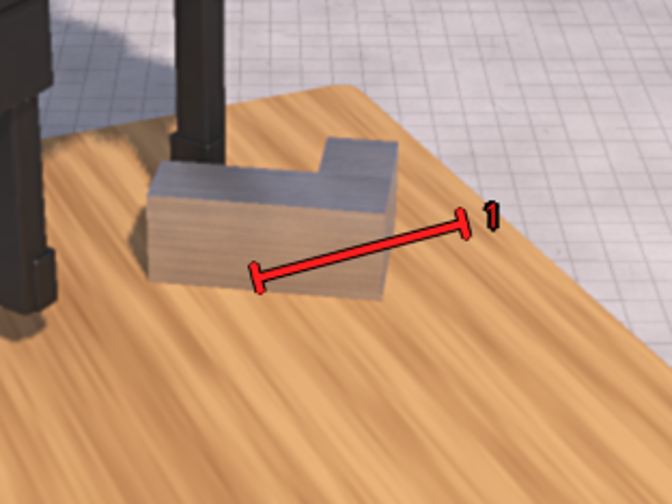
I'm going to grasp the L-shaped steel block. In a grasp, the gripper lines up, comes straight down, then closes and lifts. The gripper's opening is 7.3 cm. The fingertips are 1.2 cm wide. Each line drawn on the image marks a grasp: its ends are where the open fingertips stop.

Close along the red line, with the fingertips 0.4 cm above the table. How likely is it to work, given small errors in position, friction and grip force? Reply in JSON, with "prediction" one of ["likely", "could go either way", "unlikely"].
{"prediction": "unlikely"}
